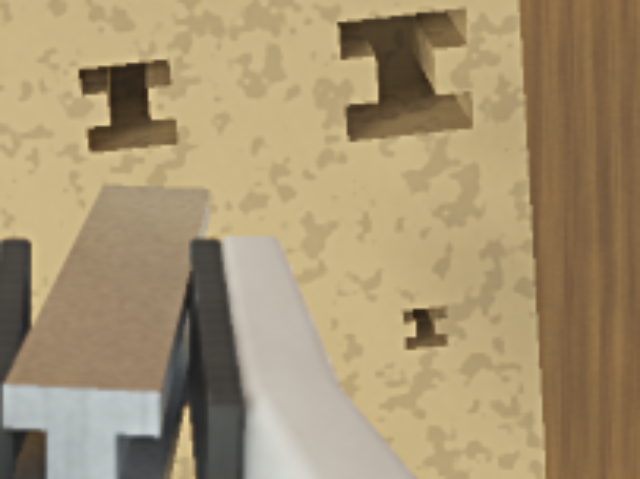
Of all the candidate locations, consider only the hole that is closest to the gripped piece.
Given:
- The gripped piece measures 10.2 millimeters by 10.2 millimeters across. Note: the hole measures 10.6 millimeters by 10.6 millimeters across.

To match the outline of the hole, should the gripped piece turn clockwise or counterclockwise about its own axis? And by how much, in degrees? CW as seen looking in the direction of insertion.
counterclockwise, 6.8 degrees

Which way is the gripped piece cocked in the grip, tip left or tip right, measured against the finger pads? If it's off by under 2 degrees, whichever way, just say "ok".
right

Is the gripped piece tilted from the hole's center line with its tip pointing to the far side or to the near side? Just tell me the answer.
far side

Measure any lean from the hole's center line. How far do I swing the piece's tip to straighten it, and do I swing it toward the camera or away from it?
7.7°, toward the camera

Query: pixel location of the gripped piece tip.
x=155, y=238

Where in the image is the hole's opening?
x=128, y=106

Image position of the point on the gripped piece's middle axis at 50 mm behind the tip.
x=84, y=452

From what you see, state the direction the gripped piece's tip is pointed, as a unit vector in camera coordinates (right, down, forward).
[0.12, -0.14, 0.98]

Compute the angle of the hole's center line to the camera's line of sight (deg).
19.4 degrees

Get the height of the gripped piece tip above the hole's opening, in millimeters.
39.4 mm

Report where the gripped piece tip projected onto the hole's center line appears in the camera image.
x=131, y=244

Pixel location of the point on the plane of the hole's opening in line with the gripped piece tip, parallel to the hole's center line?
x=148, y=101
